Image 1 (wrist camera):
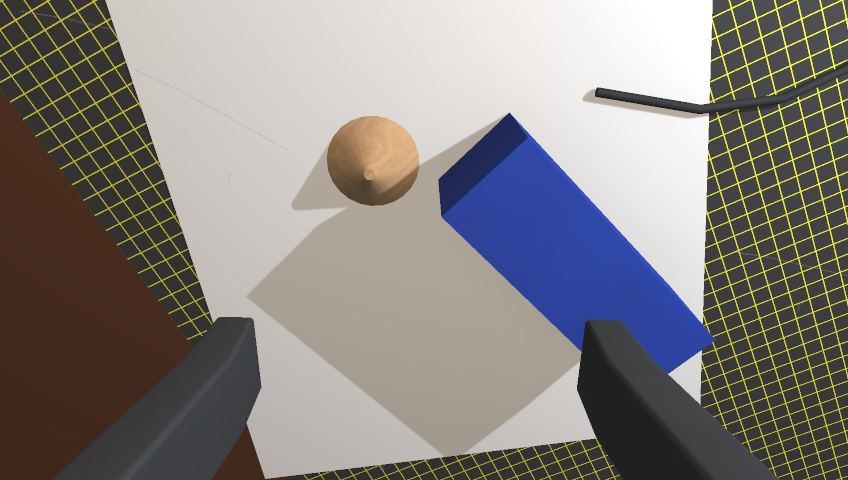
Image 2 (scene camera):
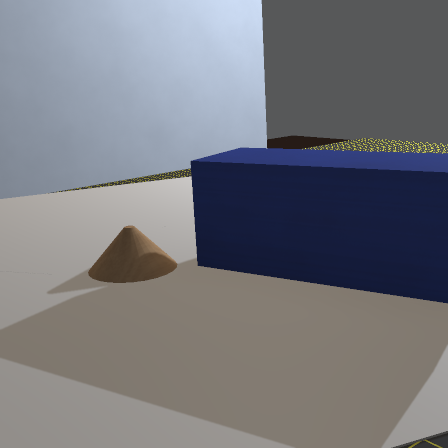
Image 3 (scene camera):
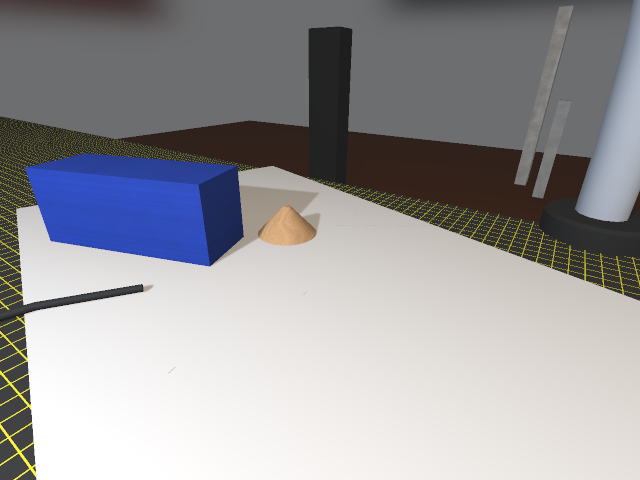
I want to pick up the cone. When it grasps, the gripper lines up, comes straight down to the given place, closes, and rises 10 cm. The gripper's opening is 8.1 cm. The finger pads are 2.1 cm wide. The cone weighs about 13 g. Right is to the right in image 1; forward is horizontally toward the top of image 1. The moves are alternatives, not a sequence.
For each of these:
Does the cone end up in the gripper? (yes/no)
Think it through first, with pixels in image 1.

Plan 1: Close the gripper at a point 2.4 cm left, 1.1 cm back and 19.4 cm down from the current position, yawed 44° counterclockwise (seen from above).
Open fingertips: (329, 224) and (430, 127)
Their height above the table: 1.7 cm
Way in: clear.
The fingers overlap it by 0.9 cm from their tips.
They meet a corner or a slope.
That's too steep for friction to hold.
Answer: no

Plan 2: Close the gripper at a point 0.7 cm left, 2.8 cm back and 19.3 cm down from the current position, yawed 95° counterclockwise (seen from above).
Open fingertips: (403, 136) and (415, 270)
Their height above the table: 1.8 cm
Way in: clear.
The fingers overlap it by 0.1 cm from their tips.
They only catch its edge, so the first finger pushes it aside.
Answer: no
